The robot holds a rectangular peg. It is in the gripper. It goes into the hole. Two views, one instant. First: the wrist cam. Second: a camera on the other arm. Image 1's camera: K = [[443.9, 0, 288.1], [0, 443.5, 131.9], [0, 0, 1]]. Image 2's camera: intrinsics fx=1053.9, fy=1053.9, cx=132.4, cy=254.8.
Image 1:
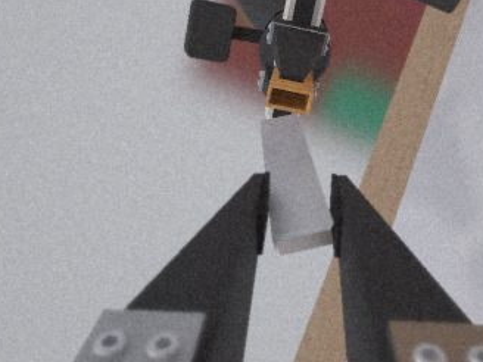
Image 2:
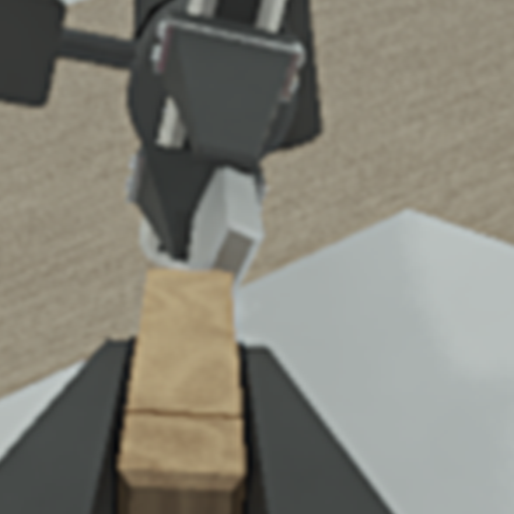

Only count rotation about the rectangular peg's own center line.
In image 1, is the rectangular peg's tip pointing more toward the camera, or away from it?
Away
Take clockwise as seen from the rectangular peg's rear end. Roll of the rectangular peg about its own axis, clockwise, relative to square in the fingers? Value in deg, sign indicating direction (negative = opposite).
-12
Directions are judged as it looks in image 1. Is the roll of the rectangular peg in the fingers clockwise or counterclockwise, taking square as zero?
Counterclockwise
